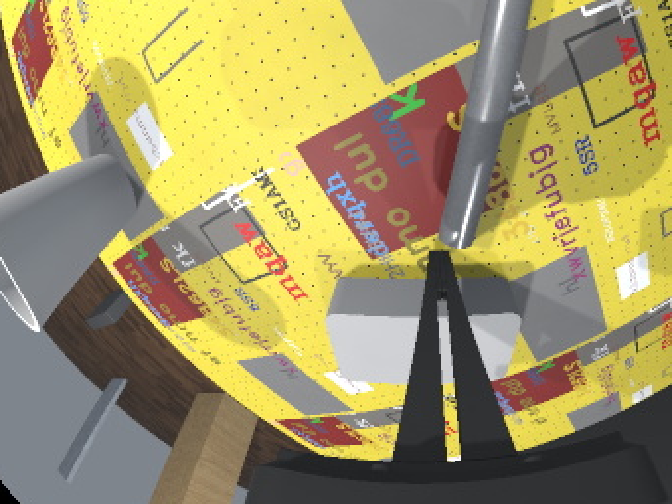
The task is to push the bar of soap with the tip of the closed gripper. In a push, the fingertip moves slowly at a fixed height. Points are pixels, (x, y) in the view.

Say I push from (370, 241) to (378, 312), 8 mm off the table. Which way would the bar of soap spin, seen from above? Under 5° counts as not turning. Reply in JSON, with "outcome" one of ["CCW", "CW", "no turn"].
{"outcome": "CCW"}

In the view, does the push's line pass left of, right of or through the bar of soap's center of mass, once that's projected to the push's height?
Left of it

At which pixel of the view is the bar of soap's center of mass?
(423, 335)

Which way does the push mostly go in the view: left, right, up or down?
down
